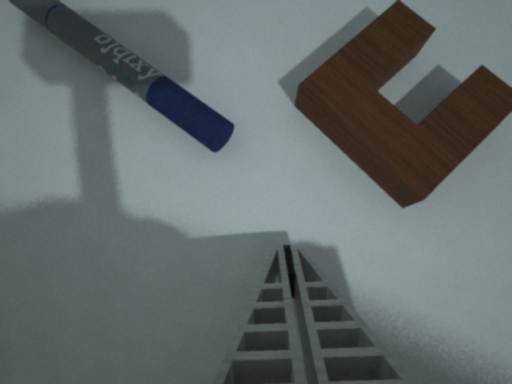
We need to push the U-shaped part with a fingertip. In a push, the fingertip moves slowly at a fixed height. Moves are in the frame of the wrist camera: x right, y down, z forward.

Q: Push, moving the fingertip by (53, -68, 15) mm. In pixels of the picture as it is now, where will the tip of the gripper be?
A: (394, 105)

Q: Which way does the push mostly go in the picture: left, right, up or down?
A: up

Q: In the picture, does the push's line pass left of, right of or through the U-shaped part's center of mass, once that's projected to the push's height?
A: Through it

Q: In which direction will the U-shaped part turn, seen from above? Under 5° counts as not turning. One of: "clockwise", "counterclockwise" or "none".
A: none

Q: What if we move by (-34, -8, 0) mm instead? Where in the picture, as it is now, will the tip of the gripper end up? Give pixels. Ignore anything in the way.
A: (205, 238)

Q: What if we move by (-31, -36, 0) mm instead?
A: (212, 170)

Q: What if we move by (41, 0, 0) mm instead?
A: (383, 257)

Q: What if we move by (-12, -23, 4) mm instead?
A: (258, 202)

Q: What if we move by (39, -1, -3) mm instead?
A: (383, 255)

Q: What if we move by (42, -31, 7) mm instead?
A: (378, 184)
